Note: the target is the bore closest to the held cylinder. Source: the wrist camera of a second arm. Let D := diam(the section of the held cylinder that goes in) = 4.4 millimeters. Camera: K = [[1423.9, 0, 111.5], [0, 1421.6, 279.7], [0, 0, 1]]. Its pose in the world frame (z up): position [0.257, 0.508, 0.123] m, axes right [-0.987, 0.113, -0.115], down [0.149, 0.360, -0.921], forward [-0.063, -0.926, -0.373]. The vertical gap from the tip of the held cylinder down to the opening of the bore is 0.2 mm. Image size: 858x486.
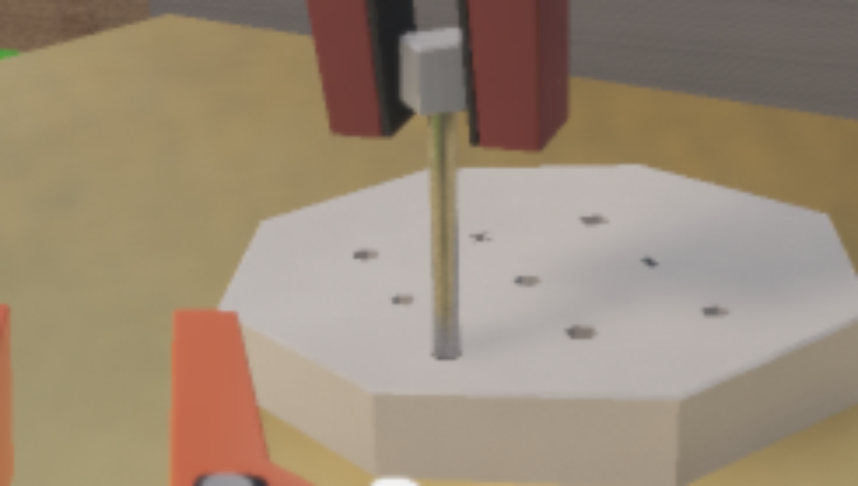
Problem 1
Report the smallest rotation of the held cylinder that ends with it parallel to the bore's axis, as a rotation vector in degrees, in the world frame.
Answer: [0, 0, 0]
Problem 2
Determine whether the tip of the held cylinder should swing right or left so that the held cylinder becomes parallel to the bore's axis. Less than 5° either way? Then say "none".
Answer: none
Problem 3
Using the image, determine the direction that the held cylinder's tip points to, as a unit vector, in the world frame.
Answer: [0.01, -0.01, -1.00]
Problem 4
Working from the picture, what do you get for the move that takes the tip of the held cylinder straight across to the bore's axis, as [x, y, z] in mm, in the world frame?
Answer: [0.0, 0.0, 0.0]
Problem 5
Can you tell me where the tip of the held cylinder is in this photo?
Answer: (446, 352)
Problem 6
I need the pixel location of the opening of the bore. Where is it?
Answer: (446, 353)
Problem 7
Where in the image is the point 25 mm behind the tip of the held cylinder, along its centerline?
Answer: (443, 212)
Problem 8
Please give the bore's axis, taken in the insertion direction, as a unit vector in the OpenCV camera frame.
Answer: [0.12, 0.92, 0.37]
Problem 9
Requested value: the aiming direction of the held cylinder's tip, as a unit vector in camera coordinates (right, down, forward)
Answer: [0.11, 0.92, 0.38]
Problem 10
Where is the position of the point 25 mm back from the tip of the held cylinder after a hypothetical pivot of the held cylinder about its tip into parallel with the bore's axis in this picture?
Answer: (442, 212)
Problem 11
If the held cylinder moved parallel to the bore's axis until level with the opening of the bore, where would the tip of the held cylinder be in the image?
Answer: (446, 353)
